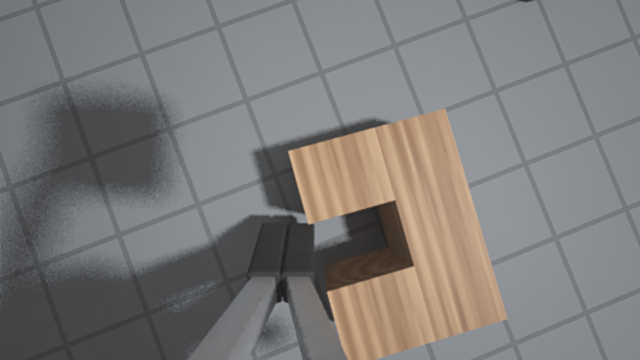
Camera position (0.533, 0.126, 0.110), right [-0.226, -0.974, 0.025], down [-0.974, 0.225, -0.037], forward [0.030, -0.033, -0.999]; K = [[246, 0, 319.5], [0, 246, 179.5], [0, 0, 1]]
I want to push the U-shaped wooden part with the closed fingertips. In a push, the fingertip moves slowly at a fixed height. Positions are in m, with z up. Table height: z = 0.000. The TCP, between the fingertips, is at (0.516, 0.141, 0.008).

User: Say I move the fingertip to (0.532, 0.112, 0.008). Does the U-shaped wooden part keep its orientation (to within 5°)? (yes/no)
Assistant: no
